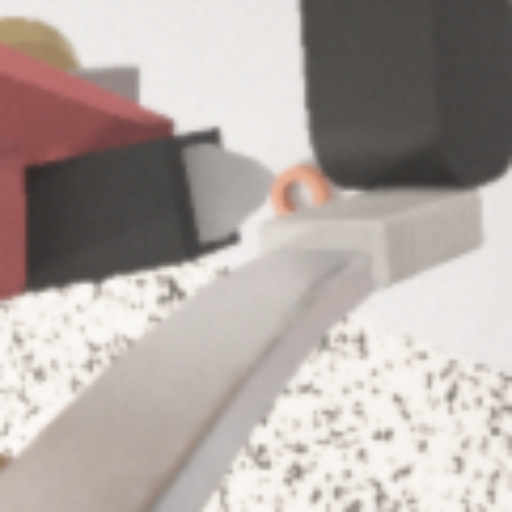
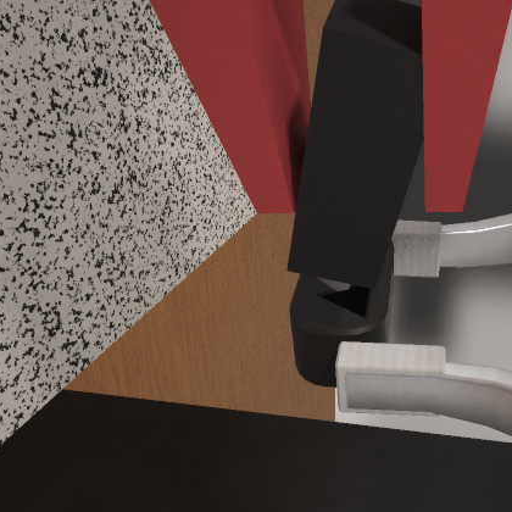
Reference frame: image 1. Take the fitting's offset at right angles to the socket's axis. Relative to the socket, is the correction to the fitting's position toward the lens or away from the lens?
Toward the lens

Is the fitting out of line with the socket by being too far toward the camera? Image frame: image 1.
No

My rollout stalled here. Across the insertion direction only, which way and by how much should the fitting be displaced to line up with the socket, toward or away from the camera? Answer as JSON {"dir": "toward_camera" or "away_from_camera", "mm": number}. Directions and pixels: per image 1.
{"dir": "toward_camera", "mm": 3.2}

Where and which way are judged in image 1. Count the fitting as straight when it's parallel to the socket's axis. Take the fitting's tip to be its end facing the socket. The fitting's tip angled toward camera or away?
away

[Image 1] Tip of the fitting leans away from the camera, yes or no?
Yes

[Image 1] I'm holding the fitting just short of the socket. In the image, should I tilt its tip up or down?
Down

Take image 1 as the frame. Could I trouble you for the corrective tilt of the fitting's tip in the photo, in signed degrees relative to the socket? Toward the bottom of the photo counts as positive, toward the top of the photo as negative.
+9°

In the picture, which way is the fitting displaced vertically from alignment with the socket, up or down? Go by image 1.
Down
